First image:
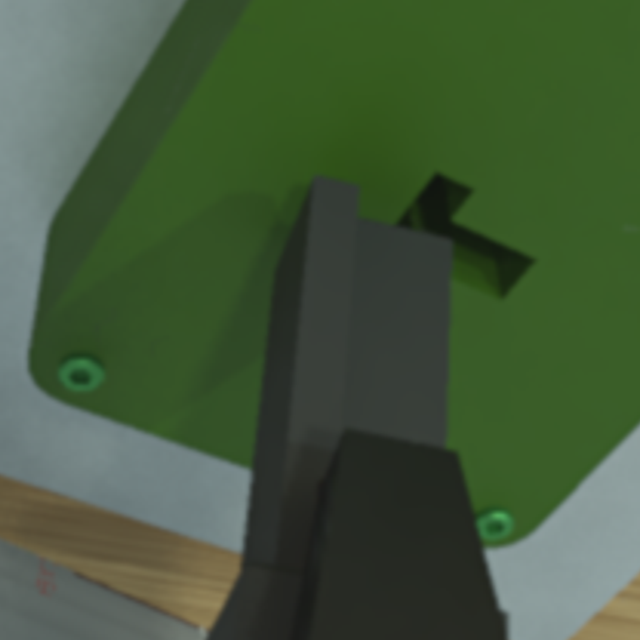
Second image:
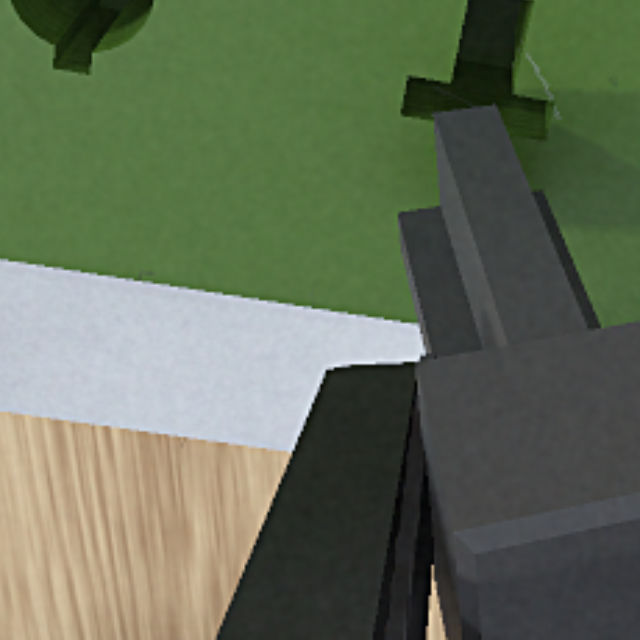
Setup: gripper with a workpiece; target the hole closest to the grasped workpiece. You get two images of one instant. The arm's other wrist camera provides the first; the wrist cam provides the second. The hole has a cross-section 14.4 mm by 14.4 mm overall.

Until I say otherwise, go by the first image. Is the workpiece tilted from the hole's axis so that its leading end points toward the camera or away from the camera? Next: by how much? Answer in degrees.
10° toward
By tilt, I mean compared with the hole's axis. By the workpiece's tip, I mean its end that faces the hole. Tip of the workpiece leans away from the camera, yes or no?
No
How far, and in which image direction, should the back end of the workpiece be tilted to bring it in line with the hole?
7° to the right
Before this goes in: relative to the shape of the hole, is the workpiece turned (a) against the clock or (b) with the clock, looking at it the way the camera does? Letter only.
a
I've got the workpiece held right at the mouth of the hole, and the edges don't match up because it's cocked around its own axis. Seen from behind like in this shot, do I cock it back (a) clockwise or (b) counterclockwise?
a
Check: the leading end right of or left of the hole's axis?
Left
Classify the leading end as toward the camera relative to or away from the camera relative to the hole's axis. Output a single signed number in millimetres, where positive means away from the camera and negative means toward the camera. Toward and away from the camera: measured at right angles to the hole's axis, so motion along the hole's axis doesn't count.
-6
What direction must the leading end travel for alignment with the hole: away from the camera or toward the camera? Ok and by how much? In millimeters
6 mm away
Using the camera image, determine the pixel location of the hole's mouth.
(458, 253)
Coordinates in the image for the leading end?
(369, 234)
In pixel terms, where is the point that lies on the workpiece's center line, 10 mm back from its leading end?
(363, 321)
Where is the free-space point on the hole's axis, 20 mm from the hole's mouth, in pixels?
(478, 401)
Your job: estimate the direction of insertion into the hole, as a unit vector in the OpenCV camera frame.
[-0.09, -0.66, 0.74]
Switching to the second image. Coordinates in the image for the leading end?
(467, 169)
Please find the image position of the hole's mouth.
(487, 62)
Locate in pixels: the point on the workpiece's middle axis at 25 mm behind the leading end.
(519, 320)
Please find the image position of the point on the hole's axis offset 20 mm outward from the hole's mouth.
(481, 158)
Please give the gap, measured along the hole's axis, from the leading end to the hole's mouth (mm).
3
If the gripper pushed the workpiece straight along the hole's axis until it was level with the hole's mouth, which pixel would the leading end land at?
(468, 154)
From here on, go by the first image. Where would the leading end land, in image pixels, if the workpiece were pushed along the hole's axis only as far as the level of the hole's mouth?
(367, 213)
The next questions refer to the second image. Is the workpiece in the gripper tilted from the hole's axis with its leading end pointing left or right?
Left
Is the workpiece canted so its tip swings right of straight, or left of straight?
Left
